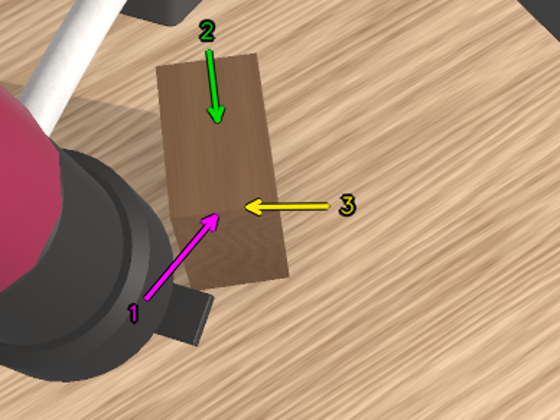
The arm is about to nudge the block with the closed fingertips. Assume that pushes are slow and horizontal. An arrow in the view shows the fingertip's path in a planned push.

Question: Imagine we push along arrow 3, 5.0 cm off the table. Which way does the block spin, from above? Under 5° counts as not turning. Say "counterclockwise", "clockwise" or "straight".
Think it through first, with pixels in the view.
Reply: The push goes from (326, 206) to (248, 207).
In the view, it goes mostly left.
The center of mass is at (223, 174). Projected to the push's height, it's at (220, 157).
The push's line passes below the center of mass.
Pushing left, below the center of mass, turns it clockwise.
Answer: clockwise
